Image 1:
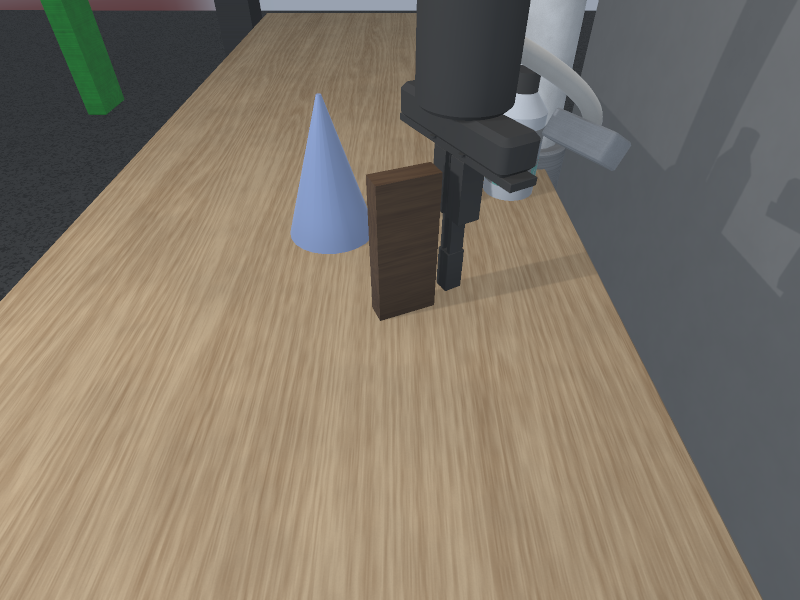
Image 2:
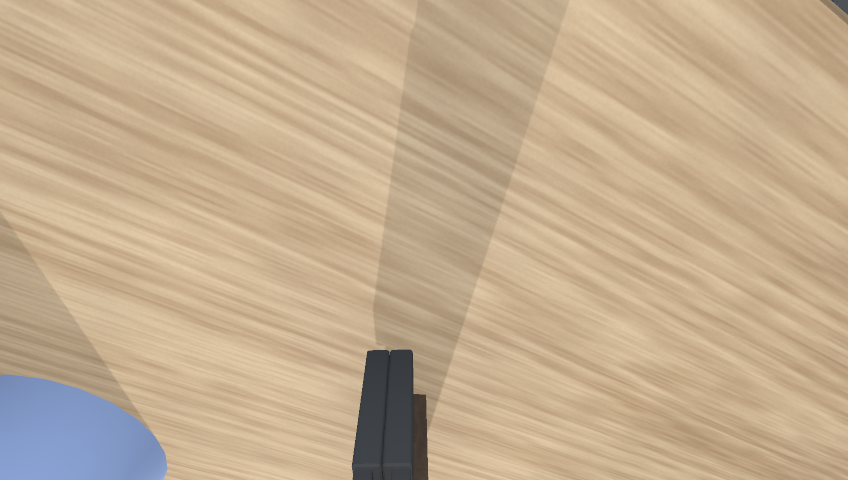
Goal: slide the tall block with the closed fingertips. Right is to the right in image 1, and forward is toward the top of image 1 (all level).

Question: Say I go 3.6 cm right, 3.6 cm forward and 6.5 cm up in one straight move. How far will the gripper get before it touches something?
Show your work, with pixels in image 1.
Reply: Path of the gripper's tip: (448, 284) to (495, 194)
Height above the table: 0.6 cm to 7.1 cm
Nothing is in the way.
Answer: All the way
